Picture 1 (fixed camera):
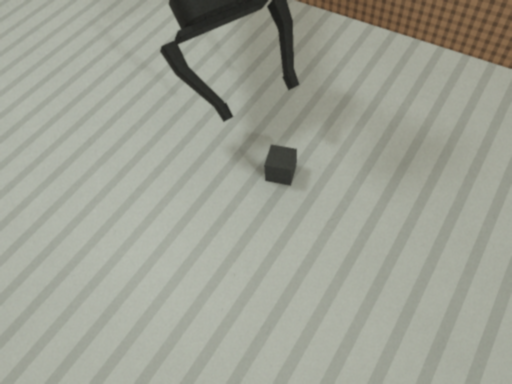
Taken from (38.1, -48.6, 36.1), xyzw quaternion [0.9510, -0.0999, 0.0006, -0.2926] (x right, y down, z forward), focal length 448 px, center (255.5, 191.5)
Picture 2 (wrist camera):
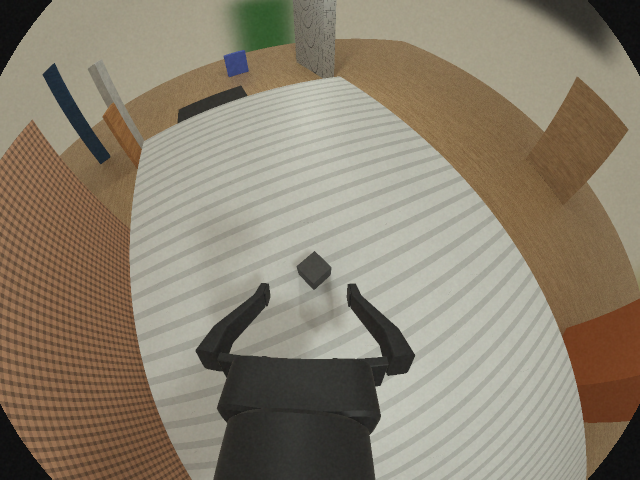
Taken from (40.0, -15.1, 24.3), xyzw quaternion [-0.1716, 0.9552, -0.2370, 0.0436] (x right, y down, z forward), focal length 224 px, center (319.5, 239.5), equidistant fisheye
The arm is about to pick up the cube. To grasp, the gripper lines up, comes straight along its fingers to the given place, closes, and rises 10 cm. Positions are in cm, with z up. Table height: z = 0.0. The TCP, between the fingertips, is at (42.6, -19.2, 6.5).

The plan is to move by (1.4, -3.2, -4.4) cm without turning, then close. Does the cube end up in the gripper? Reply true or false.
true

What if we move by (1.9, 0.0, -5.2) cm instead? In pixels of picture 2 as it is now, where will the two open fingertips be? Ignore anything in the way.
(263, 295) and (323, 297)

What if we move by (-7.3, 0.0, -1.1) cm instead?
(351, 322) and (421, 317)
